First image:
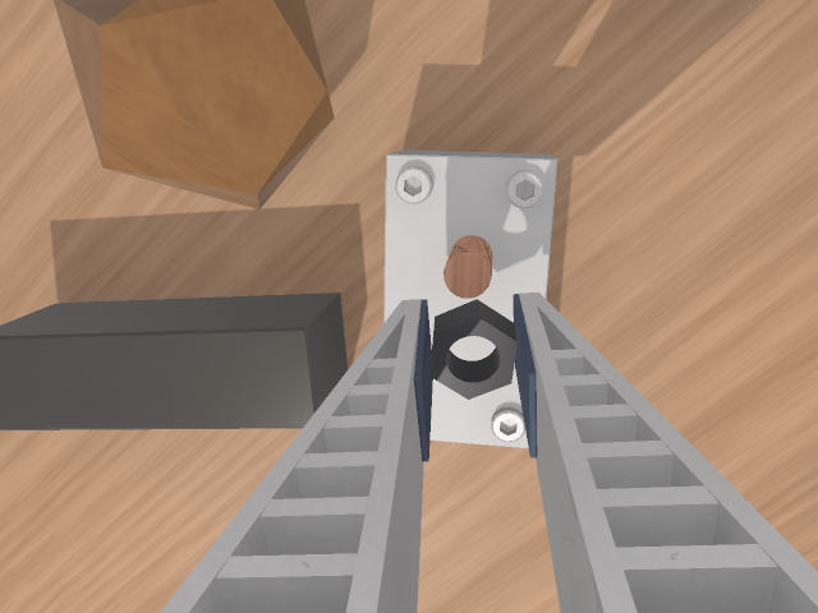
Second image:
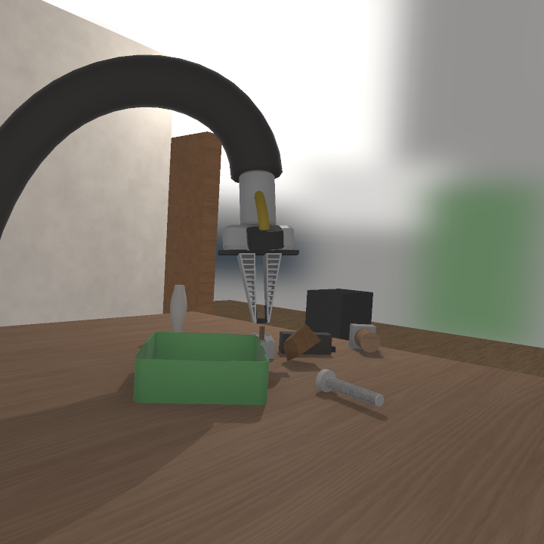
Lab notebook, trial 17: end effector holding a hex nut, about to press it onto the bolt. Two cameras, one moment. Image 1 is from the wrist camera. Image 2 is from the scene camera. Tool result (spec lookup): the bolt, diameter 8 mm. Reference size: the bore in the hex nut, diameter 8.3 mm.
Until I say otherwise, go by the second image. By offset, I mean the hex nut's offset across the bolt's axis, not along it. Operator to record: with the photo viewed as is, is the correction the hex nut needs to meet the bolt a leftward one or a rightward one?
Rightward
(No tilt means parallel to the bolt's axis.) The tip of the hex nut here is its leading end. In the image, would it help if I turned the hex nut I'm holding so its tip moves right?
No
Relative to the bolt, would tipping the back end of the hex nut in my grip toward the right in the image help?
Yes
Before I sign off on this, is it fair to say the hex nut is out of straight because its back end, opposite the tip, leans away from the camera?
Yes
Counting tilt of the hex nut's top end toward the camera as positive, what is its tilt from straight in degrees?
-10°
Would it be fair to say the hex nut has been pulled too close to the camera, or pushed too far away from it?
pushed
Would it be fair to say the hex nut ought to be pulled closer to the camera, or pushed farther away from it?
pulled
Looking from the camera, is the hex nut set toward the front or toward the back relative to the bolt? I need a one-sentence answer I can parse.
It is set toward the back.
